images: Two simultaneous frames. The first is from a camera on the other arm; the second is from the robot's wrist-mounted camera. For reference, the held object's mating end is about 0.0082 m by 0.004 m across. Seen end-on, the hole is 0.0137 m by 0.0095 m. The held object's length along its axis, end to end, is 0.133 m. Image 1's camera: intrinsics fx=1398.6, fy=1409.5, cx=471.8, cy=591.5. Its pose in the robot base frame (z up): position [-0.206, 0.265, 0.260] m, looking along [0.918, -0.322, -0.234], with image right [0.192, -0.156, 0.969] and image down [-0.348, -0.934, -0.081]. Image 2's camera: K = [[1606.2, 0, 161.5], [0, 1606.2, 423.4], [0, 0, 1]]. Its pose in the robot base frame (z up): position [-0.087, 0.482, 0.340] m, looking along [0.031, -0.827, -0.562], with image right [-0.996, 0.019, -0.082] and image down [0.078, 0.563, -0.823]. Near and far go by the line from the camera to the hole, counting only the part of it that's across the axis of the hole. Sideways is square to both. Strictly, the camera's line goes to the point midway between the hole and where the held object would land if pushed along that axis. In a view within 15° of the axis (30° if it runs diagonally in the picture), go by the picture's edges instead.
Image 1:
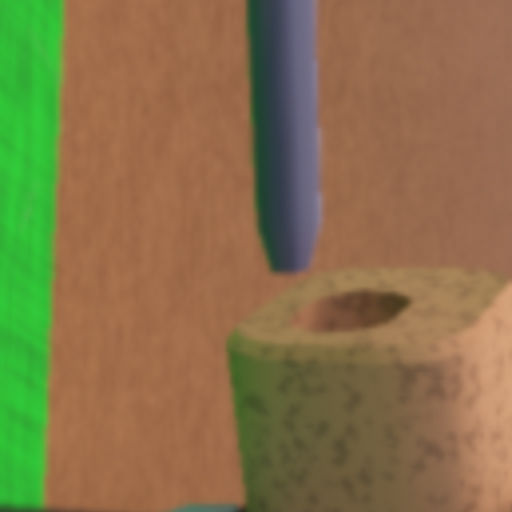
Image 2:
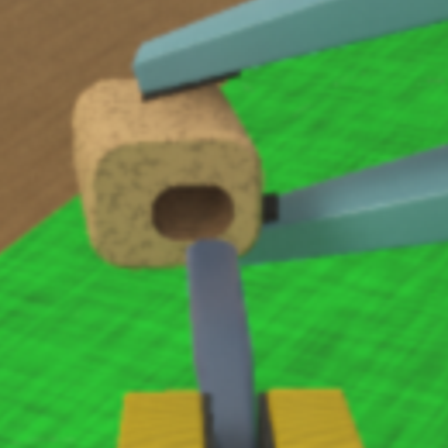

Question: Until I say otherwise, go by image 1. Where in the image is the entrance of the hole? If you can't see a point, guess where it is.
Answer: [351, 310]
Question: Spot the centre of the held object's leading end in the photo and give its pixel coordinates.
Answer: [290, 270]
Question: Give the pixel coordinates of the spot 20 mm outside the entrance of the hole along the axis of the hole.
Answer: [331, 69]
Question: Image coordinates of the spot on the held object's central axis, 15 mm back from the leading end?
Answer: [283, 84]
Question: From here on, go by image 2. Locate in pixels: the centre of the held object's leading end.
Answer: [210, 246]
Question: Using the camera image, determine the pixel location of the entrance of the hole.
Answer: [192, 212]
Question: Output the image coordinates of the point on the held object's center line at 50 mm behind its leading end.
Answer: [224, 366]
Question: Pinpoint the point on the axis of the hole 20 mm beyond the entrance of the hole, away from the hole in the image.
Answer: [209, 255]
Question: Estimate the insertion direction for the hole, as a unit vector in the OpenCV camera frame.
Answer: [-0.11, -0.43, 0.89]
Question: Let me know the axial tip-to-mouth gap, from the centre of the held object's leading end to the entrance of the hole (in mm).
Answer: 4.0 mm
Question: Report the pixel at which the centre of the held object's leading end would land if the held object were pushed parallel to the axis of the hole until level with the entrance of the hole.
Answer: [207, 237]
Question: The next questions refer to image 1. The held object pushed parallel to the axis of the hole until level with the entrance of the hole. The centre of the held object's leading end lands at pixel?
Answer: [295, 316]
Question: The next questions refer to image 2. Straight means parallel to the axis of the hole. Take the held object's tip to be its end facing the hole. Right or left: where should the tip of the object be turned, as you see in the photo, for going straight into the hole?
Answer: left
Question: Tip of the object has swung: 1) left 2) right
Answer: 2
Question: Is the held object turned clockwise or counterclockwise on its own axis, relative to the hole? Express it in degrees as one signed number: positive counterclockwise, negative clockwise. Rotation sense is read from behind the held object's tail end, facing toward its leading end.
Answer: 0
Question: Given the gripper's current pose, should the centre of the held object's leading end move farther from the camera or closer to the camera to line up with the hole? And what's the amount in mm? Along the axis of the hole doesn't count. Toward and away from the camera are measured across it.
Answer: closer, 4.9 mm
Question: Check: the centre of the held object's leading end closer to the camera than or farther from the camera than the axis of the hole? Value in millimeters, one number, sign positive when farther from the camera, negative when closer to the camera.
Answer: 4.9
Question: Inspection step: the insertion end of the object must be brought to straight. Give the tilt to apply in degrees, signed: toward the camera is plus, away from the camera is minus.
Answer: 3°
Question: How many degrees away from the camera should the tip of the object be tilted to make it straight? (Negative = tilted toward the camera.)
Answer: -3°
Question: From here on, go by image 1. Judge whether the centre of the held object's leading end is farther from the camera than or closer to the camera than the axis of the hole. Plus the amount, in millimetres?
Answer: closer, 0.6 mm
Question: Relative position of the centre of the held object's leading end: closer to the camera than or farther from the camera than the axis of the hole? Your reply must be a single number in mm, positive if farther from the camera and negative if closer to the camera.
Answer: -0.6
